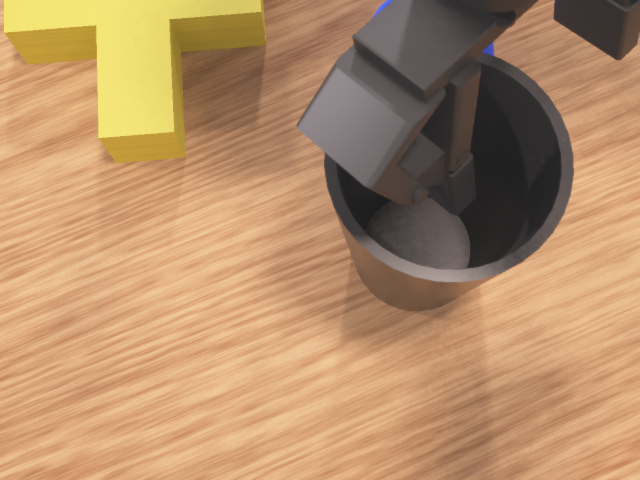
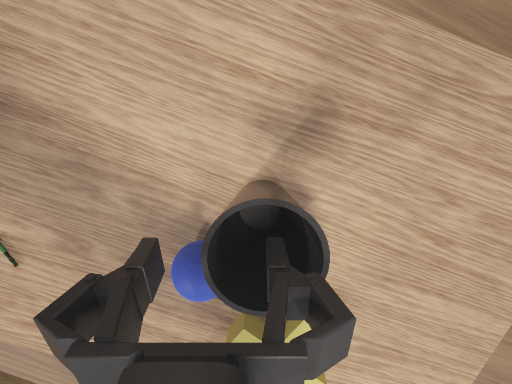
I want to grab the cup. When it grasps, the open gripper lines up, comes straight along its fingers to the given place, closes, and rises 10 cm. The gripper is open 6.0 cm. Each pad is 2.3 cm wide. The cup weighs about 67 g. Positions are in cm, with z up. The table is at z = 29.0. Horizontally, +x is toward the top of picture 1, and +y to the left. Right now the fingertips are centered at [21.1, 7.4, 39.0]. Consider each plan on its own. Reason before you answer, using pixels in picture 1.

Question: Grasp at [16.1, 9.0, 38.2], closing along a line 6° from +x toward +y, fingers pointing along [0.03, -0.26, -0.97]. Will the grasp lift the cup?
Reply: Open fingertips: [449, 176] and [480, 376]
Their height above the table: 9.2 cm
Way in: clear.
The fingers overlap it by 1.7 cm from their tips.
Width at the pads: 0.6 cm
Once gripped, the pads press on it about 15° from head-on.
Weight: about 67 g
Center of mass: [428, 213]
The pads can hold that.
Answer: Yes

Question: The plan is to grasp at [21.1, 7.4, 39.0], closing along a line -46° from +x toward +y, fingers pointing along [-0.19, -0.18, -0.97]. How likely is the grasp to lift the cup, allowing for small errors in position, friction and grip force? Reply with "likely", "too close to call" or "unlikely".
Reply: Open fingertips: [445, 170] and [584, 40]
Their height above the table: 10.0 cm
Way in: clear.
The fingers overlap it by 0.9 cm from their tips.
Width at the pads: 0.5 cm
Once gripped, the pads press on it about 10° from head-on.
Weight: about 67 g
Center of mass: [428, 213]
The pads can hold that.
Answer: likely

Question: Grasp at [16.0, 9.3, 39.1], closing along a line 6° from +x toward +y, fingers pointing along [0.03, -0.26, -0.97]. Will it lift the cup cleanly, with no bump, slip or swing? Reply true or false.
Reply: Open fingertips: [442, 169] and [474, 375]
Their height above the table: 10.1 cm
Way in: clear.
The fingers overlap it by 0.9 cm from their tips.
Width at the pads: 0.6 cm
Once gripped, the pads press on it about 15° from head-on.
Weight: about 67 g
Center of mass: [428, 213]
The pads can hold that.
Answer: true
